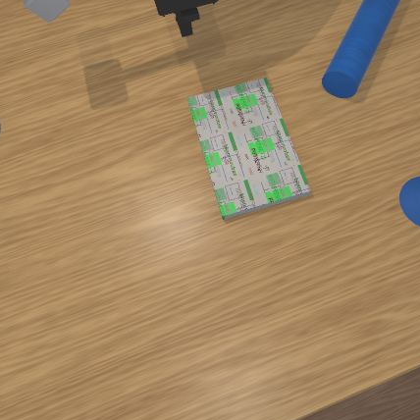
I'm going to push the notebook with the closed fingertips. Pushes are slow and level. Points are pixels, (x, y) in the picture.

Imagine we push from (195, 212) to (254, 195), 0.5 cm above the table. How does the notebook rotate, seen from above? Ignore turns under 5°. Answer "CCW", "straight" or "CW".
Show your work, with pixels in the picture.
In the picture, it goes mostly right.
The center of mass is at (245, 144).
The push's line passes below the center of mass.
Pushing right, below the center of mass, turns it counterclockwise.
Answer: CCW
